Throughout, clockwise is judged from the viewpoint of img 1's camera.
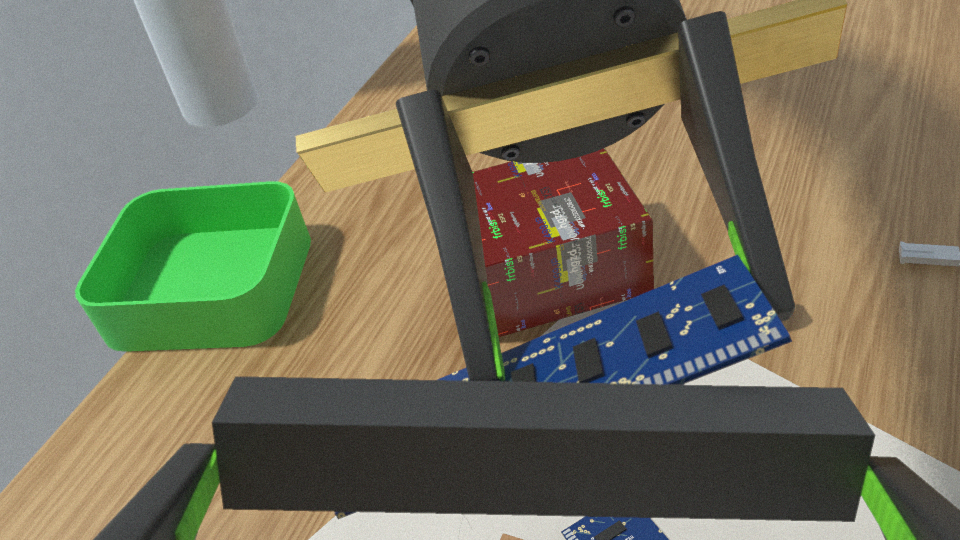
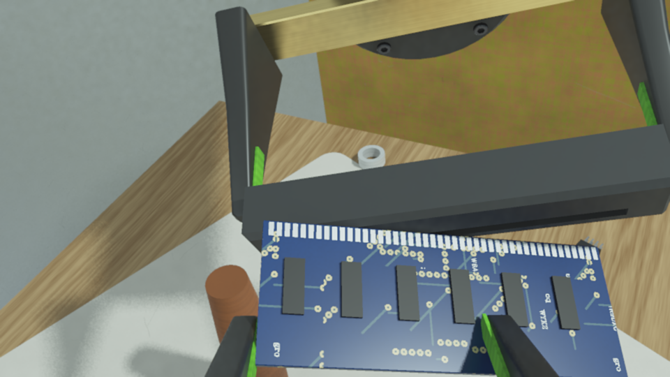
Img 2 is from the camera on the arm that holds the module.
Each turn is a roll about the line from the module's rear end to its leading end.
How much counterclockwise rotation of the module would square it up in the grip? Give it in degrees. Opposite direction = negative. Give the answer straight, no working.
-10.6
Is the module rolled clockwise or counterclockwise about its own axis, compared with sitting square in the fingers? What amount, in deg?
10.6° counterclockwise
